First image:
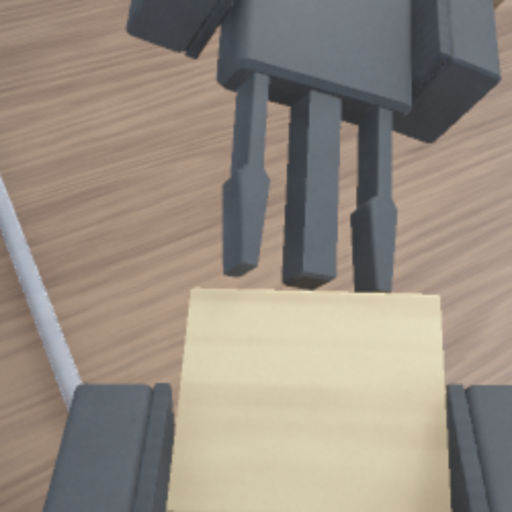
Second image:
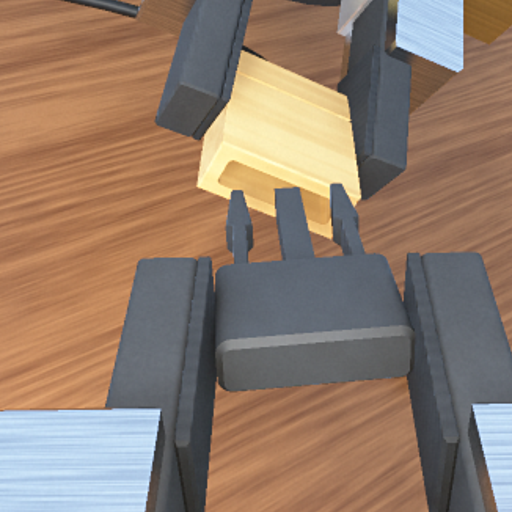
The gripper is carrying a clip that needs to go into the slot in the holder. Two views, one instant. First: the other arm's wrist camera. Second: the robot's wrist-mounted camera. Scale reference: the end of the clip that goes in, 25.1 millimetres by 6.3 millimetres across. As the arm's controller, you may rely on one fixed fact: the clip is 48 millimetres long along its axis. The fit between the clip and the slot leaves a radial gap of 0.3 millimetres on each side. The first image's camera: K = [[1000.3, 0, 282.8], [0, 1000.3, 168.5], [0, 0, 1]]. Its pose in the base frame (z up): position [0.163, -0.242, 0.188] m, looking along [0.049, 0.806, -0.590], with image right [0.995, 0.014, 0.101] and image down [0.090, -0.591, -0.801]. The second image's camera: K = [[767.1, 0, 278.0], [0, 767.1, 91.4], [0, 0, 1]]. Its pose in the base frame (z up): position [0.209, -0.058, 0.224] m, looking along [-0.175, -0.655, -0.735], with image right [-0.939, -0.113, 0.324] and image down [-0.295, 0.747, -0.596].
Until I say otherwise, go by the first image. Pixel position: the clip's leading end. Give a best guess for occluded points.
(308, 283)

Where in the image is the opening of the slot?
(314, 313)

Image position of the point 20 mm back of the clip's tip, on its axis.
(313, 148)

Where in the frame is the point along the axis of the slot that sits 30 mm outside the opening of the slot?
(320, 134)

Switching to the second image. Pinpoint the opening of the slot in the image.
(279, 193)

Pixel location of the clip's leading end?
(287, 200)

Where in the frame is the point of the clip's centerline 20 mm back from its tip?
(297, 254)

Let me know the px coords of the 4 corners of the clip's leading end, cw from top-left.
(230, 190), (342, 182), (342, 210), (232, 218)

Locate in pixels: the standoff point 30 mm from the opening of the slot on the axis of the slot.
(278, 302)

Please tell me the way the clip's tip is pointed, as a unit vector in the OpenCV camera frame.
[-0.08, -0.35, 0.93]

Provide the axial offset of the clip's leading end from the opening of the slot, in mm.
4

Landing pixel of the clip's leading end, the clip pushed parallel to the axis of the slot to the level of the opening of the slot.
(287, 189)

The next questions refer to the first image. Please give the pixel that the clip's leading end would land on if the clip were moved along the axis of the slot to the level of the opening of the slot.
(307, 307)

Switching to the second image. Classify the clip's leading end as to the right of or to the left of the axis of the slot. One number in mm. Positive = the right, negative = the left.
+2

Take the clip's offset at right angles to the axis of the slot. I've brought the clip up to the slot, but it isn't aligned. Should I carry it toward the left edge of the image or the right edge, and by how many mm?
The left edge, 2 mm

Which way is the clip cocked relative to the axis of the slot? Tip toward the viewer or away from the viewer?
Away

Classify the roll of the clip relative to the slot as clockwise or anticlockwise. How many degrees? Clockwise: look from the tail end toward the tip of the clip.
28° anticlockwise

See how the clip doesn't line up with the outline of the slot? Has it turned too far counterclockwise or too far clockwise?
counterclockwise

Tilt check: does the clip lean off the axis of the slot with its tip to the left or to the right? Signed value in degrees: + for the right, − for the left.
-5

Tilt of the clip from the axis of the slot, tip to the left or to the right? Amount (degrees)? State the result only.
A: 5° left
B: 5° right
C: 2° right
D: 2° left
A

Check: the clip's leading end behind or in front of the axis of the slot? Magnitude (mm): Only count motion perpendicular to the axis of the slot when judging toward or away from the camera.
1 mm in front

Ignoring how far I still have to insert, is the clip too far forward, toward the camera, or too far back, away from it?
It's too far forward.
